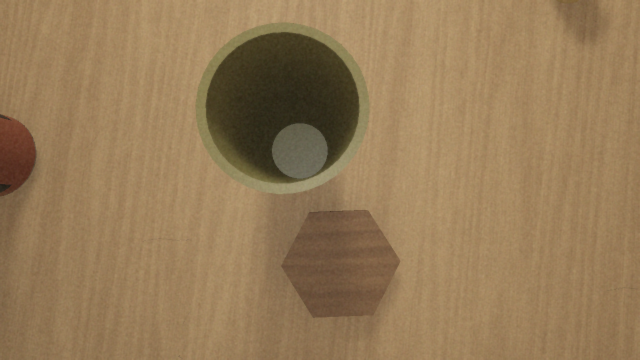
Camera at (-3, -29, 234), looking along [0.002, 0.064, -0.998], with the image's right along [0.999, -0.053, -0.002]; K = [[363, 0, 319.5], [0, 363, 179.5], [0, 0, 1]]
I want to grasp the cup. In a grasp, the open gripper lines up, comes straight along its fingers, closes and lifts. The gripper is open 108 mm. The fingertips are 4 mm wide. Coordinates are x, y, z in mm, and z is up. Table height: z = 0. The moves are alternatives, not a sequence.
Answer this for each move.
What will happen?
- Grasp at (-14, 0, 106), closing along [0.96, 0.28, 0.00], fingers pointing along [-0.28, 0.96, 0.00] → It's held firmly, and lifts cleanly.
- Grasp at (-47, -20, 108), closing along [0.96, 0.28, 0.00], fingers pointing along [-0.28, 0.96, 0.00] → A finger hits the cup on the way in.
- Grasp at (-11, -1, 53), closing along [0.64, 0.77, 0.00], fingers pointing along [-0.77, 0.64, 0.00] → It's held firmly, and lifts cleanly.
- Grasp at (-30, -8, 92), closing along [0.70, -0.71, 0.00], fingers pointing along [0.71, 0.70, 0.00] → It slips out as the fingers close.
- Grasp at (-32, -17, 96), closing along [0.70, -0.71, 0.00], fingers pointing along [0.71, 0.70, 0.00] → A finger catches its edge, and pushes it aside.
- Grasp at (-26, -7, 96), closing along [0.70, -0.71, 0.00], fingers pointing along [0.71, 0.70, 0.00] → It slips out as the fingers close.
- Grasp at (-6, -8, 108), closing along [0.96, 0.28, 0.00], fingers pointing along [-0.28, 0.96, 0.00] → A finger catches its edge, and pushes it aside.
